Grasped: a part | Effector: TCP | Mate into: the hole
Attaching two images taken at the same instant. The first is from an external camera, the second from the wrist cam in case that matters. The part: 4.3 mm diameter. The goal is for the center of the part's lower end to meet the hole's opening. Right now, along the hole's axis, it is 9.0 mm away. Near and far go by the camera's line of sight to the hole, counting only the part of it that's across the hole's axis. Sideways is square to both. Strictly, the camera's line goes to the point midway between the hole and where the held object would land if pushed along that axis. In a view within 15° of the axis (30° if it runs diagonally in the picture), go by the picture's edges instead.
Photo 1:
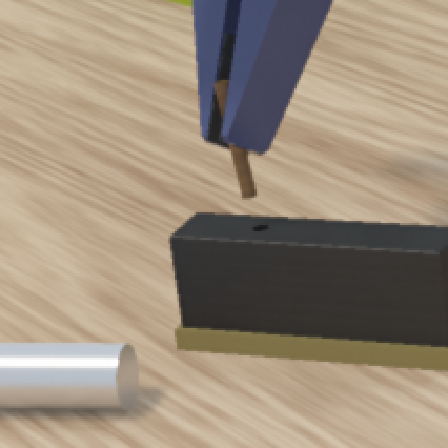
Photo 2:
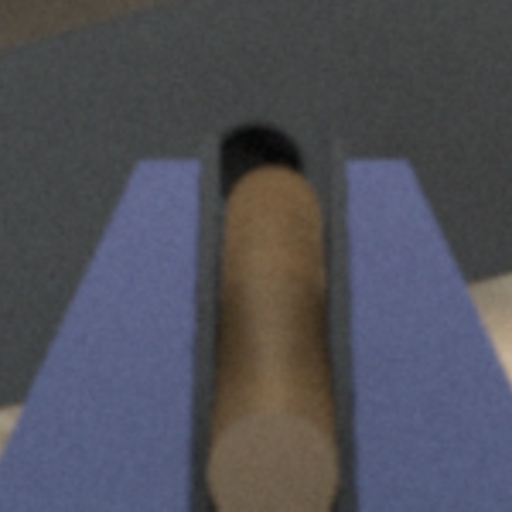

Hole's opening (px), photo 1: x=260, y=227
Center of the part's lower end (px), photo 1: x=249, y=196
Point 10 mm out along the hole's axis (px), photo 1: x=256, y=193
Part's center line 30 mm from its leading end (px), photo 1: x=223, y=92
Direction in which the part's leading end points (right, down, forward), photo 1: [0.22, 0.93, 0.30]
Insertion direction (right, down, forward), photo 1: [0.10, 0.92, 0.39]
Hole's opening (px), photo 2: x=256, y=172
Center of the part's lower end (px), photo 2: x=273, y=214
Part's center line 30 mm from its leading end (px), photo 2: x=273, y=443
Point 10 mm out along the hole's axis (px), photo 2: x=222, y=227
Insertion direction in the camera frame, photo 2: [0.15, -0.07, 0.99]
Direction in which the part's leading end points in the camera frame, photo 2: [0.00, -0.06, 1.00]
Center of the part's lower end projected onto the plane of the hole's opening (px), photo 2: x=299, y=165
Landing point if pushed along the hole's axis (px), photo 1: x=253, y=226

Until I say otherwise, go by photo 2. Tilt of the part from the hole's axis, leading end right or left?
Left

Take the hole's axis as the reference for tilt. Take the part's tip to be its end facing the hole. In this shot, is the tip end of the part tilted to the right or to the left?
It's tilted to the left.

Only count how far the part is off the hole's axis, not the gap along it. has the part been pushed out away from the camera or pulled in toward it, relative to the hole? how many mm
pulled in toward the camera, 1.4 mm

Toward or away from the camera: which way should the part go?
Away from the camera

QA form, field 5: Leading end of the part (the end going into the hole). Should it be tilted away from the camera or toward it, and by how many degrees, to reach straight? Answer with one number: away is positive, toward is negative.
-5°

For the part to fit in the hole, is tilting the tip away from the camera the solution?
No
